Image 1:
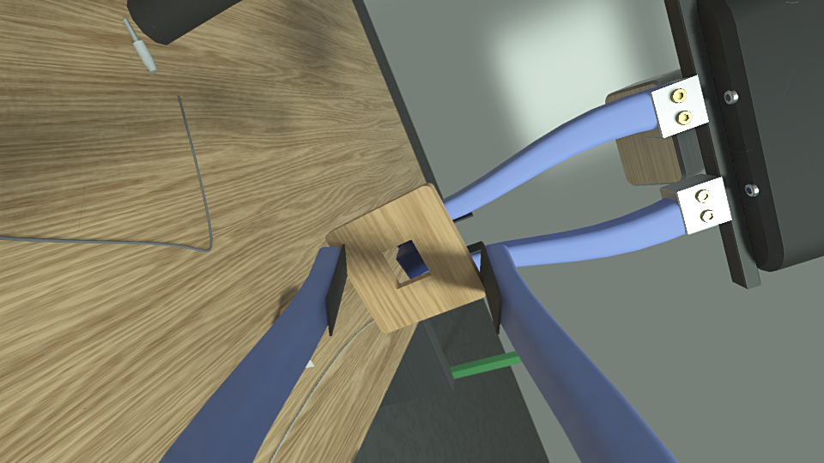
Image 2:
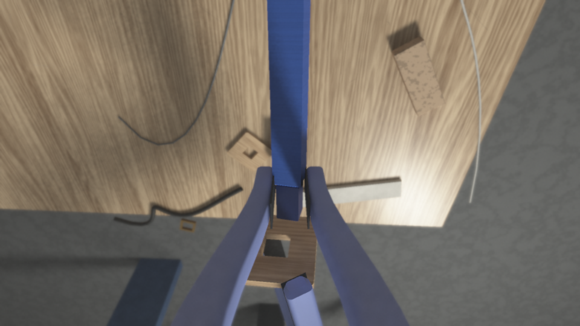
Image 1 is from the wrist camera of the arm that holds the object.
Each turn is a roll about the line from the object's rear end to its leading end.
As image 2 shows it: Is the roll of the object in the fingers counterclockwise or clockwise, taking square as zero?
clockwise
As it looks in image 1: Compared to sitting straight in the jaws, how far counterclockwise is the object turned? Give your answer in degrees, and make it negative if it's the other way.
+29
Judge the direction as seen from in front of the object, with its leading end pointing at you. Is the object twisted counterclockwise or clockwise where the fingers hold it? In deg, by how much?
29 degrees clockwise
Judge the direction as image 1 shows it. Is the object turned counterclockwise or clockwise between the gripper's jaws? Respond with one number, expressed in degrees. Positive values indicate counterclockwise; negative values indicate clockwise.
+29
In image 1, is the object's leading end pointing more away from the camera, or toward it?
away
